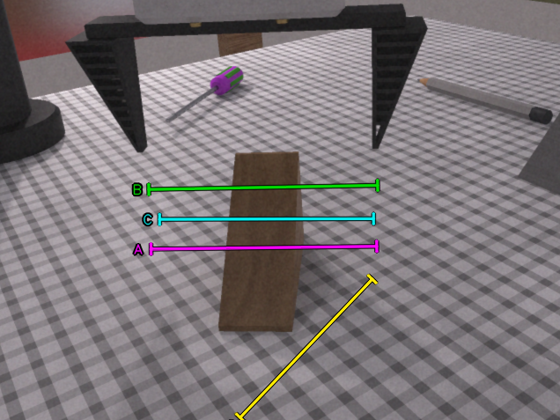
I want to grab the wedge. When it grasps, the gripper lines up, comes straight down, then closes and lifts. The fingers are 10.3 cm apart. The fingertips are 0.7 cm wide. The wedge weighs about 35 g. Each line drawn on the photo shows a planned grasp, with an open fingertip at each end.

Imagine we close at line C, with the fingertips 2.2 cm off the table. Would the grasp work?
Yes
